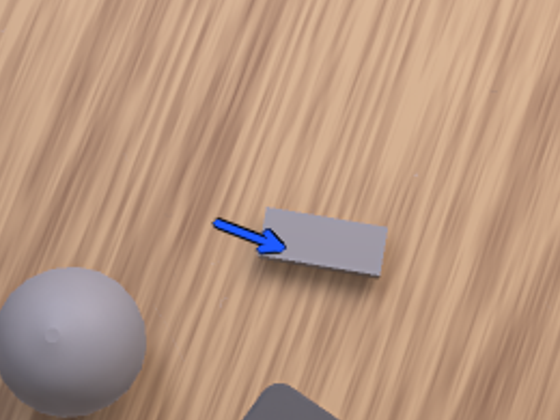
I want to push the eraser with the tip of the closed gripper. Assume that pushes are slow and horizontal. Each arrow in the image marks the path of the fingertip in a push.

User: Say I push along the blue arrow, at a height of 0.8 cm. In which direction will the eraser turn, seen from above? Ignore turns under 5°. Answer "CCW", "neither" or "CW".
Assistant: CCW

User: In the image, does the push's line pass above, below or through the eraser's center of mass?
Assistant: Below it

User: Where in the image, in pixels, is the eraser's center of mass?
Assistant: [323, 243]

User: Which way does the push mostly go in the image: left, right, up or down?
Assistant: right
